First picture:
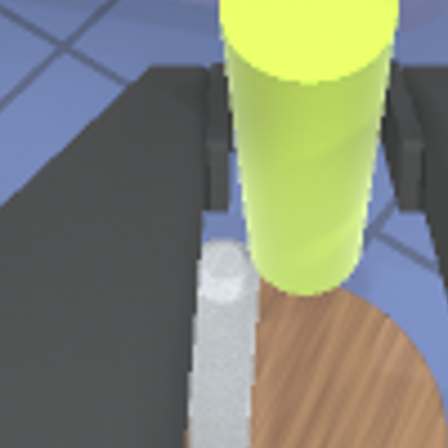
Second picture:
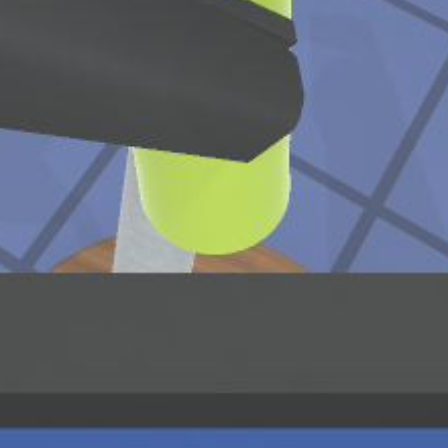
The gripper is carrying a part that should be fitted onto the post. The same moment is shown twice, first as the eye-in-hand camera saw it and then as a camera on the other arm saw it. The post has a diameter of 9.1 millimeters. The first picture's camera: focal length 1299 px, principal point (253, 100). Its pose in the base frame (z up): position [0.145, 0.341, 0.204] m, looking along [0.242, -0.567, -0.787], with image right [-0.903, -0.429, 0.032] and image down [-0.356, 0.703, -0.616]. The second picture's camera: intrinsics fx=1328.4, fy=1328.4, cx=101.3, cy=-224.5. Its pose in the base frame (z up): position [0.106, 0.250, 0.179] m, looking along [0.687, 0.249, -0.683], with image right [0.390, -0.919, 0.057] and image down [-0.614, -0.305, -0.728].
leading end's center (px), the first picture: (305, 242)
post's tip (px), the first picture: (223, 261)
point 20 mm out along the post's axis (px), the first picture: (226, 168)
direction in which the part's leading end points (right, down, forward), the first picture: [0.03, 0.48, 0.87]
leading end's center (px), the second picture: (214, 187)
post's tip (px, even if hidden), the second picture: (180, 102)
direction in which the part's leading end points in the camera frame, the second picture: [0.10, 0.76, 0.64]
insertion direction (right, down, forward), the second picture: [-0.06, 0.73, 0.68]
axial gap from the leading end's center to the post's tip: 1.2 mm
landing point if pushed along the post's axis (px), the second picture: (213, 194)
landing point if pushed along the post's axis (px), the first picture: (304, 247)
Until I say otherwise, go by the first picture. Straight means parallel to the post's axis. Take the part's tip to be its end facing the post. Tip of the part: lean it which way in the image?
Left
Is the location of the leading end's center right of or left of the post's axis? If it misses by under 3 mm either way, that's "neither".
right
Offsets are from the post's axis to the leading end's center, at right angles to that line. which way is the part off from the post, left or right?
right
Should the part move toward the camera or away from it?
toward
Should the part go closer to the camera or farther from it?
Closer
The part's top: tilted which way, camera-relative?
Toward the camera.
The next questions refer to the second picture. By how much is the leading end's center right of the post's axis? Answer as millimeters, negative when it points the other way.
4.7
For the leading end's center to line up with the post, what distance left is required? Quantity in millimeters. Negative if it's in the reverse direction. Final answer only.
4.7
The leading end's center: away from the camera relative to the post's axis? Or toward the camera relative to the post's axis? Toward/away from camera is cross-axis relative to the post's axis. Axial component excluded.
toward
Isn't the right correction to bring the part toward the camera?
No
